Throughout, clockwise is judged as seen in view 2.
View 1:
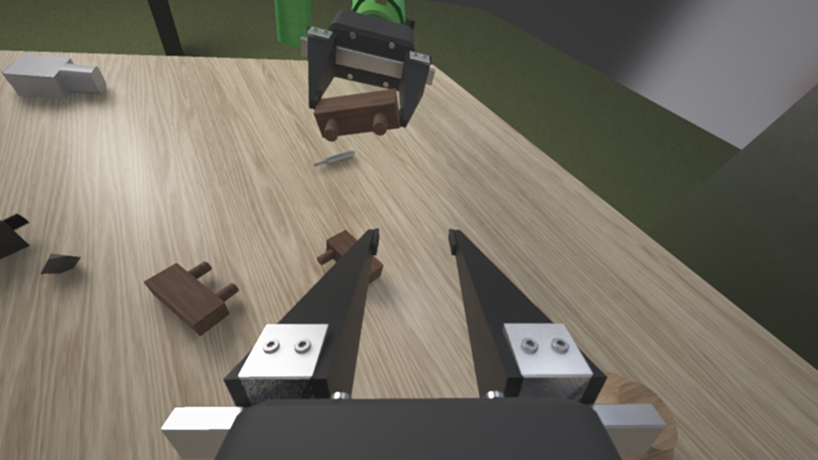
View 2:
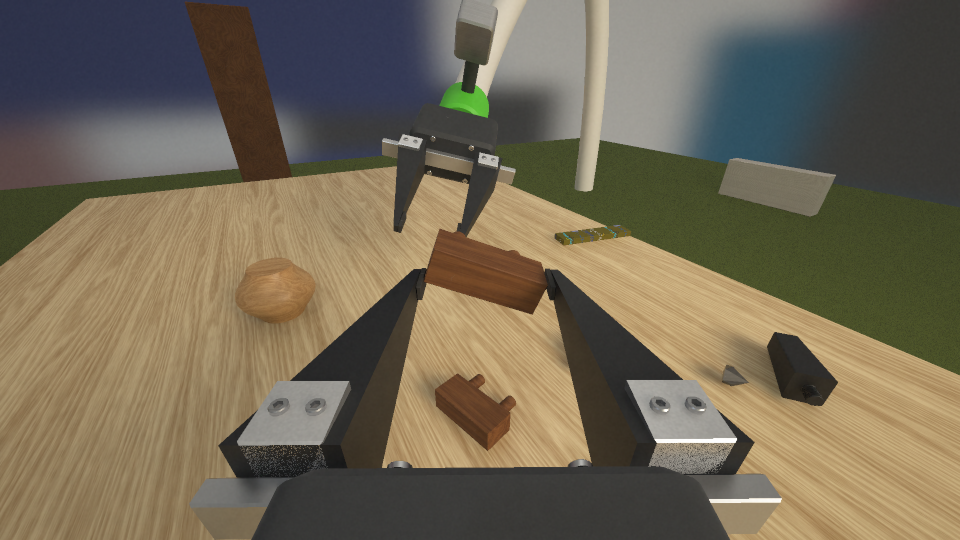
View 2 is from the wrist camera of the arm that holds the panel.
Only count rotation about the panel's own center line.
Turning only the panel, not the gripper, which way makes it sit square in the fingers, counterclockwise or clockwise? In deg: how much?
20° counterclockwise
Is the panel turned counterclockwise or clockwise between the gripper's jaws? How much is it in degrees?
20° clockwise
